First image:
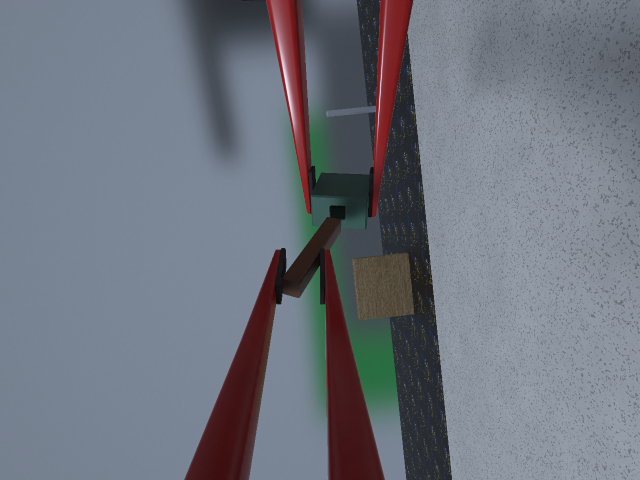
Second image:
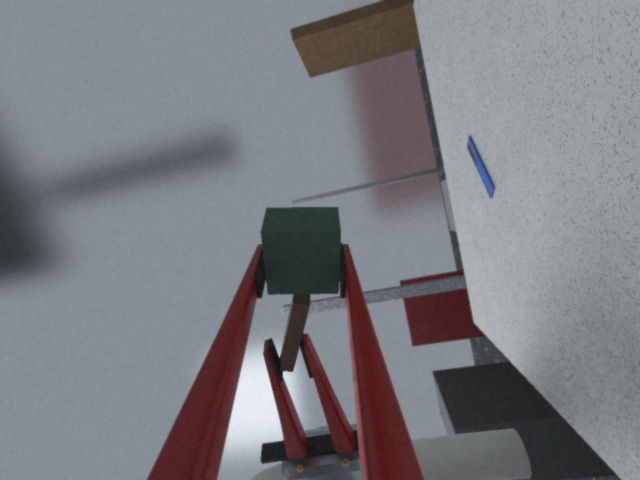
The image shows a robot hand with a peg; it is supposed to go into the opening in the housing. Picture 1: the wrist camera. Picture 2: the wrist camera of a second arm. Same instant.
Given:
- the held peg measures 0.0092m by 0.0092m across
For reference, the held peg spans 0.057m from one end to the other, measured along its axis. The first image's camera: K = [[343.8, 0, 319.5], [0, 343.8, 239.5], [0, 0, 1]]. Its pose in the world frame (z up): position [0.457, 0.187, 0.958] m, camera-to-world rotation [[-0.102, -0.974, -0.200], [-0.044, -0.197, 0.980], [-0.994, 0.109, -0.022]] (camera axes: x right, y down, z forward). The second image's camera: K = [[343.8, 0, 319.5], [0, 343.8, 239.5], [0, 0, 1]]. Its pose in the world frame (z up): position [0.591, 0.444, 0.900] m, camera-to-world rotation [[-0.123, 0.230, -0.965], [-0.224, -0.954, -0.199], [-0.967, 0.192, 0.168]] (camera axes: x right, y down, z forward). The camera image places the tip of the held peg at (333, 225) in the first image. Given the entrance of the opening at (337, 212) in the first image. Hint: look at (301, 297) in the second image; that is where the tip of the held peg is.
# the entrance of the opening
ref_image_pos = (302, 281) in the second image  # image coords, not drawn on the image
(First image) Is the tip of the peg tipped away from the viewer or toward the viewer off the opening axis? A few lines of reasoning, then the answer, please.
Tip at (333, 225)
50 mm back along its center line: (297, 278)
If it were straight, that would be at (317, 280)
The difference has a component of 5.0 px away from the viewer
At about 1.66 px/mm, that's 5.0 / 1.66 = 3.0 mm
Its tail end leans asin(3.0 / 50) = 3° that way, so its tip points toward the viewer
Answer: Toward
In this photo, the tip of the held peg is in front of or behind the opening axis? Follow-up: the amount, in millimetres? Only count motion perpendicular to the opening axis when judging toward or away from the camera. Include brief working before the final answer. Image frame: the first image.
The first image: tip at (333, 225), opening at (337, 212)
The second image: tip at (301, 297), opening at (302, 281)
Let g be the gap along the axis, d the offset away from the first image's camera, and s the offset to the right in the first image
s ≈ -0.3 mm
In the first image it looks 7.3 mm out along the axis: 0.49 g + 0.87 d = 7.3
In the second image it looks 8.6 mm out along the axis: 0.76 g - 0.63 d - 0.13 s = 8.6
Solving: g = 12.4 mm, d = 1.4 mm
Answer: Behind, 1.4 mm
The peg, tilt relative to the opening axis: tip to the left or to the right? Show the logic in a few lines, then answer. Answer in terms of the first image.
Tip at (333, 225)
50 mm back along its center line: (297, 278)
If it were straight, that would be at (317, 280)
The difference has a component of 20.3 px to the left
At about 2.19 px/mm, that's 20.3 / 2.19 = 9.3 mm
Its tail end leans asin(9.3 / 50) = 11° that way, so its tip points to the right
Answer: Right
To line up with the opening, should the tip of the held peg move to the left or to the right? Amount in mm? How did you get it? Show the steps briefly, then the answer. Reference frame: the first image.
Tip at (333, 225), opening at (337, 212)
Gap along the axis ≈ 12.4 mm
Pushed straight in, it lands at (336, 214)
Its miss has a component of 0.5 px to the left
Scale that way ≈ 1.66 px/mm
Offset = 0.5 / 1.66 = 0.3 mm
Answer: Right, 0.3 mm
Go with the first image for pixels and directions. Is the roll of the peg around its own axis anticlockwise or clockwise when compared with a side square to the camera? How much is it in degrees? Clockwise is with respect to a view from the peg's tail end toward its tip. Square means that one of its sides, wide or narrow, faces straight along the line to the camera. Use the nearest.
Anticlockwise, 28 degrees
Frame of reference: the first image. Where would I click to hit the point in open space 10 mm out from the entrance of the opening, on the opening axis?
(335, 221)
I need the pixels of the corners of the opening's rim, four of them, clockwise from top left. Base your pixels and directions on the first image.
(329, 205), (345, 206), (345, 220), (330, 219)
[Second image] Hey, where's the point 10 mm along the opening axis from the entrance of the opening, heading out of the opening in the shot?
(303, 296)
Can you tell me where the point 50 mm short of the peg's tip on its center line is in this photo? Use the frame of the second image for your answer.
(288, 357)
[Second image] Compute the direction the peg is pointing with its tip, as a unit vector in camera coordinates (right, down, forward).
[0.20, -0.81, -0.55]
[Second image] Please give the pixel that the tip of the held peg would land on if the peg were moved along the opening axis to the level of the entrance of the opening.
(301, 279)
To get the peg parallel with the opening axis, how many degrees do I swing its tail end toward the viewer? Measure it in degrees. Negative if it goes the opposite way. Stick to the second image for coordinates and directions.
1
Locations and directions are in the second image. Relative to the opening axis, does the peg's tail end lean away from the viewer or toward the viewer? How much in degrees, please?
Away, 1 degree
